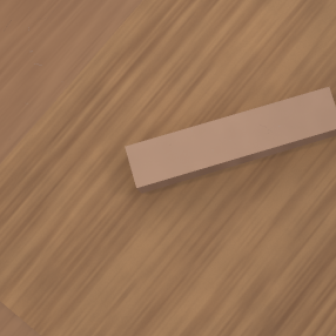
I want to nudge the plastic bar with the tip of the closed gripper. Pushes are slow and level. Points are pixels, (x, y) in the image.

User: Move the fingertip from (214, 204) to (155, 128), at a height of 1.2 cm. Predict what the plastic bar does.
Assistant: It slides, and turns clockwise by about 35° (seen from above).
